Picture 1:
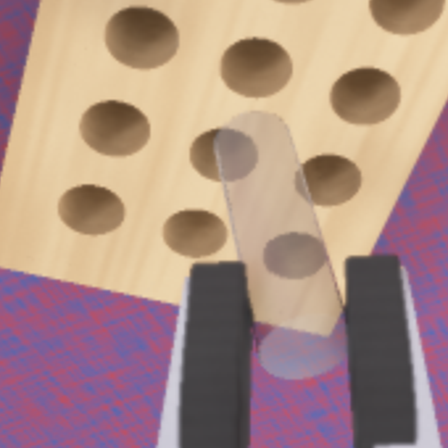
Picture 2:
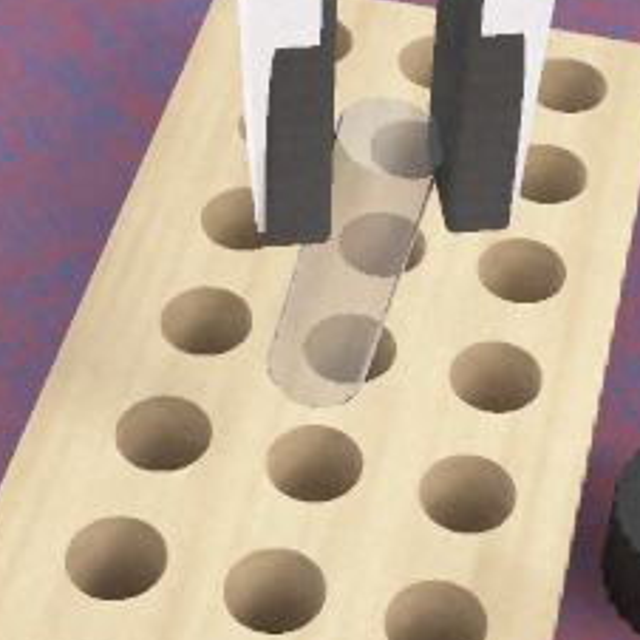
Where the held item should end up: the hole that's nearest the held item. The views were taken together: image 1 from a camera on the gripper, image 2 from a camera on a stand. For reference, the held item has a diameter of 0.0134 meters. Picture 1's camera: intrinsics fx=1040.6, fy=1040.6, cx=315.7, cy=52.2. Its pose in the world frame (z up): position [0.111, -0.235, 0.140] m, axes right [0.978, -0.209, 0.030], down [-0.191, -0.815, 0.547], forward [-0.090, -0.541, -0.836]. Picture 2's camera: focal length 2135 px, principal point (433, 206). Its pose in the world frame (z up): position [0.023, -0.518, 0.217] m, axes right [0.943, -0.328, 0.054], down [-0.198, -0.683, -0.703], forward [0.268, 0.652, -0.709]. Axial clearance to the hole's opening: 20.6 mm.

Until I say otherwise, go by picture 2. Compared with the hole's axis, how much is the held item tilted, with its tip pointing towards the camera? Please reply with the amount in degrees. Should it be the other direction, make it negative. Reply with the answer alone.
-1
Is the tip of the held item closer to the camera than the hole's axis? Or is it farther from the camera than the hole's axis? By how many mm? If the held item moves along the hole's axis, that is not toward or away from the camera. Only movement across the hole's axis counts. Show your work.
Picture 2: tip at (314, 372), hole at (314, 463)
Picture 1: tip at (251, 138), hole at (256, 68)
Let g be the gap along the axis, d the offset away from picture 2's camera, and s the offset to the right in picture 2
s ≈ -0.3 mm
In picture 2 it looks 12.1 mm out along the axis: 0.61 g + 0.79 d = 12.1
In picture 1 it looks 12.1 mm out along the axis: 0.56 g - 0.83 d + 0.04 s = 12.1
Solving: g = 20.7 mm, d = -0.6 mm
Answer: 0.6 mm closer
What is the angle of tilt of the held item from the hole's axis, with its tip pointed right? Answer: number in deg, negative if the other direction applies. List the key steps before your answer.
Tip at (314, 372)
30 mm back along its center line: (363, 223)
If it were straight, that would be at (318, 215)
The difference has a component of 45.5 px right
At about 8.06 px/mm, that's 45.5 / 8.06 = 5.6 mm
Its tail end leans asin(5.6 / 30) = 11° that way, so its tip points left
Answer: -11
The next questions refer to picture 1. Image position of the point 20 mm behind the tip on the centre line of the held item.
(272, 218)
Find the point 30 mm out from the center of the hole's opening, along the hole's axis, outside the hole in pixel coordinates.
(252, 170)
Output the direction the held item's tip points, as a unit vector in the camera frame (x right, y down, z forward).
[-0.21, -0.57, 0.79]
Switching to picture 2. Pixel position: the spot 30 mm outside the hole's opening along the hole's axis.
(317, 321)
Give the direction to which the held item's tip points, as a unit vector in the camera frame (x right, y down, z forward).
[-0.24, 0.67, 0.70]
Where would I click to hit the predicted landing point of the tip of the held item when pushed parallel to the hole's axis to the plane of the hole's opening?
(312, 466)
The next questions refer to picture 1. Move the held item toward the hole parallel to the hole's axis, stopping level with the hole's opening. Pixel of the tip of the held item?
(254, 71)
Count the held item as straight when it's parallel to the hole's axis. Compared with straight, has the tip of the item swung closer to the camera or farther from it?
closer
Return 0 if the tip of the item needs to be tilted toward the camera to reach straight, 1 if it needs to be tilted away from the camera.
1
